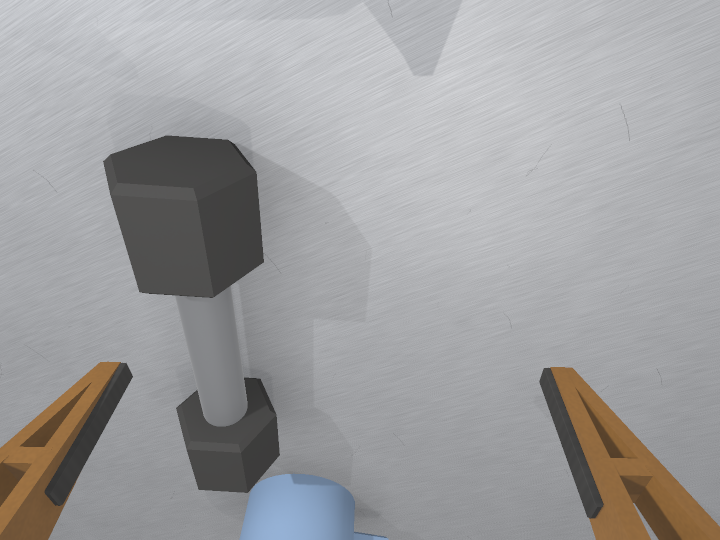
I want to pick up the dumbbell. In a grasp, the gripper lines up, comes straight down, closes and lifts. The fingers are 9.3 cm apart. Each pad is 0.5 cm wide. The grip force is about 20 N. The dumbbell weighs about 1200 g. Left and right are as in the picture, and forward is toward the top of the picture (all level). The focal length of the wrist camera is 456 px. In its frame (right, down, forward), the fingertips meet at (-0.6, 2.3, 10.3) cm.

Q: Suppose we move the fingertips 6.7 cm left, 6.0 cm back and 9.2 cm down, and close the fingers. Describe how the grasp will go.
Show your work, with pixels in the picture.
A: Open fingertips: (113, 300) and (308, 301)
Their height above the table: 2.0 cm
Way in: clear.
The fingers overlap it by 1.7 cm from their tips.
Width at the pads: 2.3 cm
Once gripped, the pads press on it about 5° from head-on.
Weight: about 1200 g
Center of mass: (213, 345), 2.5 cm horizontally from the middle of where it's gripped
That's more twist than the pads can resist.
Answer: It swings in the fingers, since they grip too far from its center of mass.
